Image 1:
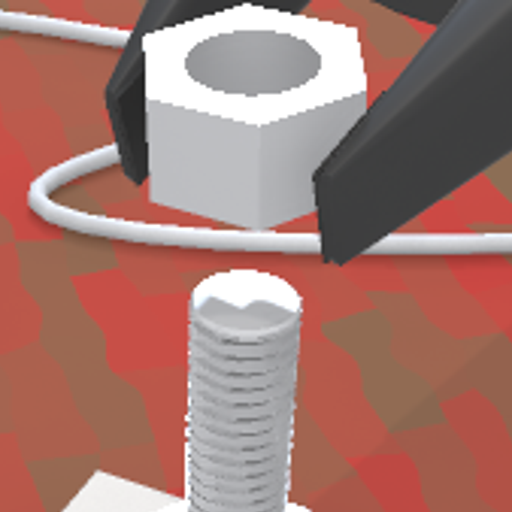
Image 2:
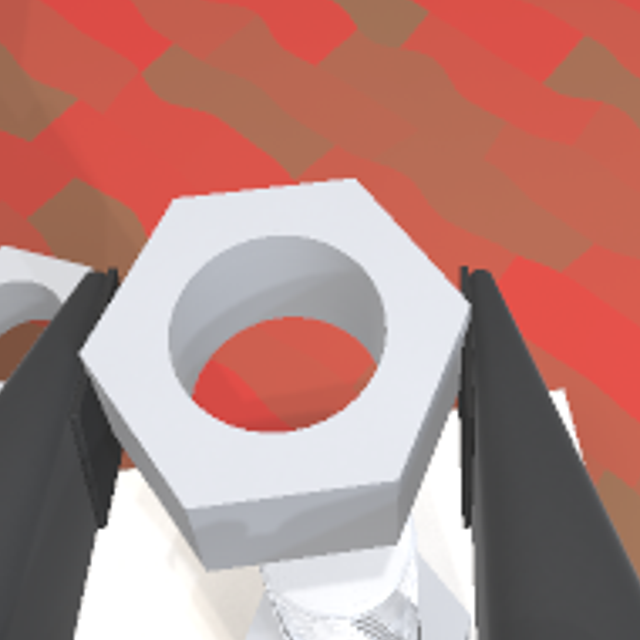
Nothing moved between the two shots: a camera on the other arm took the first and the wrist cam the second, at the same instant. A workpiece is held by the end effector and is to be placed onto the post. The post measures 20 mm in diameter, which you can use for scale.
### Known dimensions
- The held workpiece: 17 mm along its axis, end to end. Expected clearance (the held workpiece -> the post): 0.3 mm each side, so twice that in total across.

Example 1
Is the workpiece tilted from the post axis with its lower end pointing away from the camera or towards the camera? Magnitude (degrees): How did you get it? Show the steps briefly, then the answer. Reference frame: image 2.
If it were straight, the workpiece would be seen about 22° from end-on
It's seen about 25° from end-on
Its back end leans 25 - 22 = 3° away from the camera, so its lower end points towards the camera
Final answer: Towards, 3 degrees
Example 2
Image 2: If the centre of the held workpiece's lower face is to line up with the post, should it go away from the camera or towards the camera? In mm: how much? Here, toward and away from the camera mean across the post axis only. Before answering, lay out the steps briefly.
Image 2: lower end at (288, 405), post at (334, 533)
Image 1: lower end at (252, 167), post at (245, 299)
Let g be the gap along the axis, d the offset away from image 2's camera, and s the offset to the right in image 2
s ≈ -2.2 mm
In image 2 it looks 13.4 mm out along the axis: 0.29 g + 0.96 d + 0.02 s = 13.4
In image 1 it looks 20.0 mm out along the axis: 0.84 g - 0.51 d + 0.19 s = 20.0
Solving: g = 27.7 mm, d = 5.6 mm
Final answer: Towards, 5.6 mm
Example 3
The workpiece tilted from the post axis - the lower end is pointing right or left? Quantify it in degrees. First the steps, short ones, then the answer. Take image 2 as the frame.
Lower end at (288, 405)
10 mm back along its center line: (282, 362)
If it were straight, that would be at (280, 366)
The difference has a component of 3.2 px right
At about 10.24 px/mm, that's 3.2 / 10.24 = 0.3 mm
Its back end leans asin(0.3 / 10) = 2° that way, so its lower end points left
Final answer: Left, 2 degrees
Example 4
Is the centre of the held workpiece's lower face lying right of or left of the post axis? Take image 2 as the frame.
Left
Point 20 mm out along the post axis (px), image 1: (251, 192)
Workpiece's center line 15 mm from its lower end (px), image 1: (253, 74)
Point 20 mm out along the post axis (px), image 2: (324, 476)
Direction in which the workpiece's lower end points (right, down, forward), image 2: [-0.01, 0.63, 0.78]
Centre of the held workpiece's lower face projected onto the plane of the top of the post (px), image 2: (307, 491)
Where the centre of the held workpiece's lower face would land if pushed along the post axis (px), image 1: (245, 320)
